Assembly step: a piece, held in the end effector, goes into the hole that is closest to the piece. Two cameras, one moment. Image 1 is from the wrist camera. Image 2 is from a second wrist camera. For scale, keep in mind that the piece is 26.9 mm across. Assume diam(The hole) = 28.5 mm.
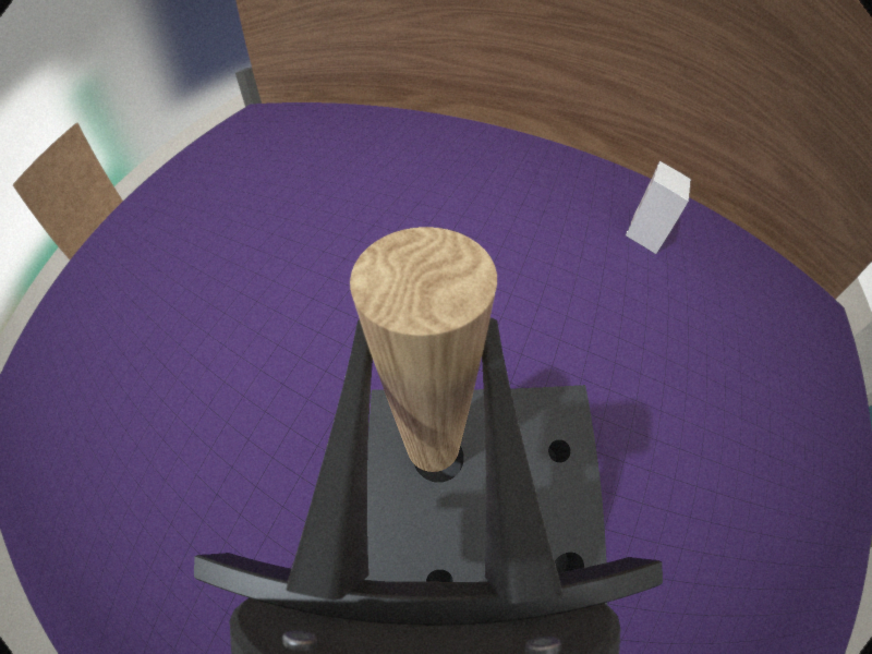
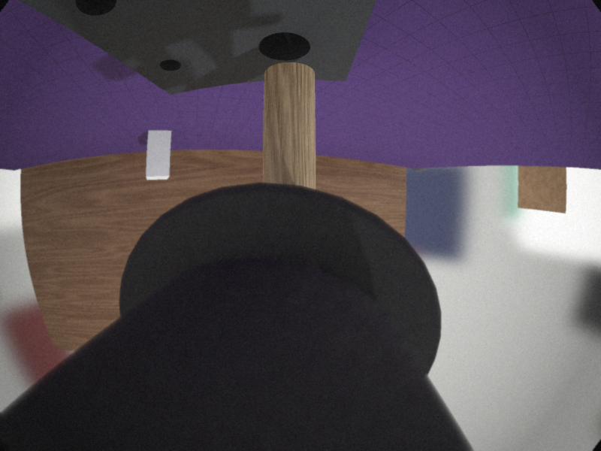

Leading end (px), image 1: (433, 446)
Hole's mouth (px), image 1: (438, 457)
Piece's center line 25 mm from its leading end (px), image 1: (432, 433)
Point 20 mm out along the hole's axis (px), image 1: (438, 451)
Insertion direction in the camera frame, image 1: [0.00, 0.52, 0.85]
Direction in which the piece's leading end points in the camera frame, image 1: [0.01, 0.57, 0.82]
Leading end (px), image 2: (289, 73)
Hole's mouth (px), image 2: (284, 47)
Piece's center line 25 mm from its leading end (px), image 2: (289, 115)
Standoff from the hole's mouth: 17 mm
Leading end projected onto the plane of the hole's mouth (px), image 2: (290, 50)
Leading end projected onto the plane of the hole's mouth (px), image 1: (433, 451)
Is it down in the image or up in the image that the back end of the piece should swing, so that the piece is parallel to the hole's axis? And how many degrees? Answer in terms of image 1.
3° down
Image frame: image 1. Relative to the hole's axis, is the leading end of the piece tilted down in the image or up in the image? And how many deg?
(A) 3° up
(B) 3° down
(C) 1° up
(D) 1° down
B
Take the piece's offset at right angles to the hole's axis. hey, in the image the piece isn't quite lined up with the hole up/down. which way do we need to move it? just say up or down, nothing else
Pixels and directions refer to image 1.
down
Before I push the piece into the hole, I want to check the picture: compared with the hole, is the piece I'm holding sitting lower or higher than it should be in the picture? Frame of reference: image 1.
higher
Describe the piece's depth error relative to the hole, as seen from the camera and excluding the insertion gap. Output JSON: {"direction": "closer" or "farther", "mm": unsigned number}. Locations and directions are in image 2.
{"direction": "farther", "mm": 3}
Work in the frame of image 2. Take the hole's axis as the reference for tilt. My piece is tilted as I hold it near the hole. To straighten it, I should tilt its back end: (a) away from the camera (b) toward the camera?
b
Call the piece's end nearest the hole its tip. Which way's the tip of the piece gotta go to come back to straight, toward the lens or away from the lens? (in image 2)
Away
